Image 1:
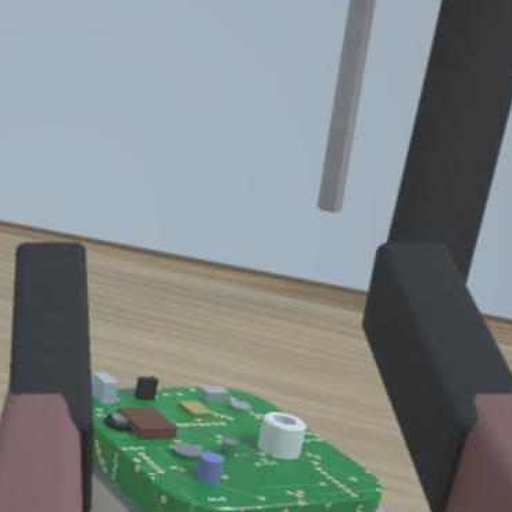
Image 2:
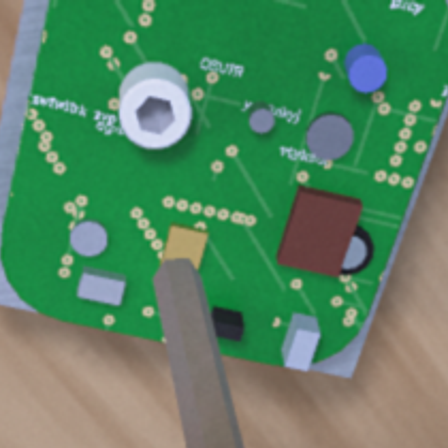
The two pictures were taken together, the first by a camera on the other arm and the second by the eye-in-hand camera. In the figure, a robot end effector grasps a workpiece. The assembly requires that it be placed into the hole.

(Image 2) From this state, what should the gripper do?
Tilt the workpiece's back end 4 degrees to the left, pivoting on its tip. Turn it 14 degrees clockwise, as seen from its back end. Shift the workpiece 0.9 mm to the left. Then push it straight in.
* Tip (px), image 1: [329, 209]
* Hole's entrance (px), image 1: [285, 420]
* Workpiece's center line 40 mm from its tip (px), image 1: [360, 14]
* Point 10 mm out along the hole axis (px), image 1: [294, 377]
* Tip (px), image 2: [176, 276]
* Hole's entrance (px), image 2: [155, 115]
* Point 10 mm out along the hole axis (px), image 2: [157, 144]
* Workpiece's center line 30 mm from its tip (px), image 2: [212, 433]
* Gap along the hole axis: 47.2 mm
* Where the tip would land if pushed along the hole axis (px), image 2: [162, 115]
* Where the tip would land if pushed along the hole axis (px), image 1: [282, 420]
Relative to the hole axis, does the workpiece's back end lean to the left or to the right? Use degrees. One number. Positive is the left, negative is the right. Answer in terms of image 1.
3
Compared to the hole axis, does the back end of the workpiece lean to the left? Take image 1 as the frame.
Yes
